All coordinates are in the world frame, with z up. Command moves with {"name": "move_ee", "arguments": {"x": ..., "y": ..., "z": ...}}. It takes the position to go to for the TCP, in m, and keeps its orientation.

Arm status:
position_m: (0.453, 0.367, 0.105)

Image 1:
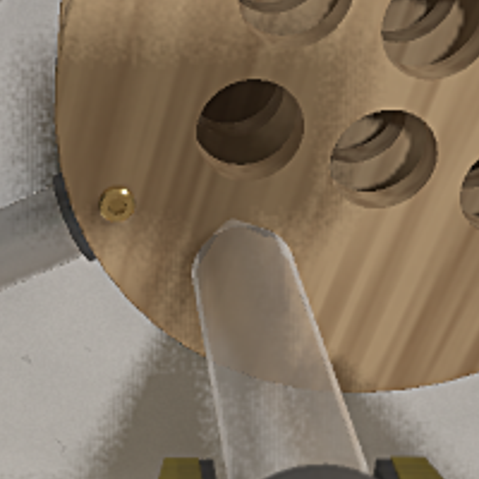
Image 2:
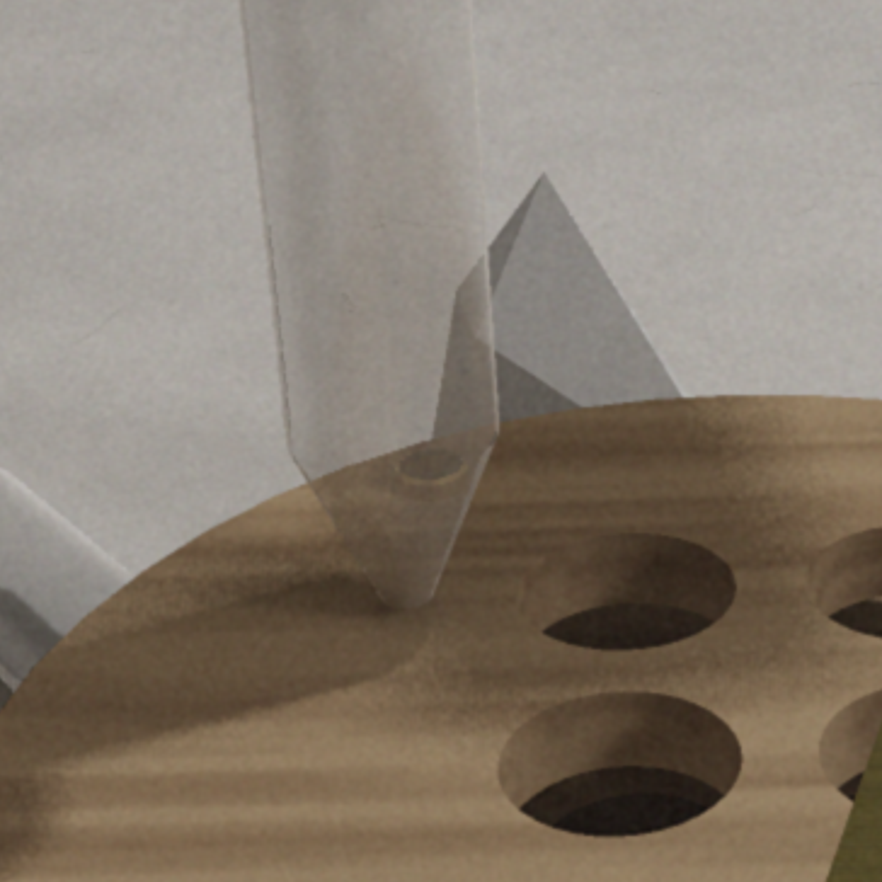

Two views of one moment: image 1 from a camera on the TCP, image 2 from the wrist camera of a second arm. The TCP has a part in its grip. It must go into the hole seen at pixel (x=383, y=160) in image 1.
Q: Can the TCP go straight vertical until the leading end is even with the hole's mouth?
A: {"name": "move_ee", "arguments": {"x": 0.453, "y": 0.367, "z": 0.104}}
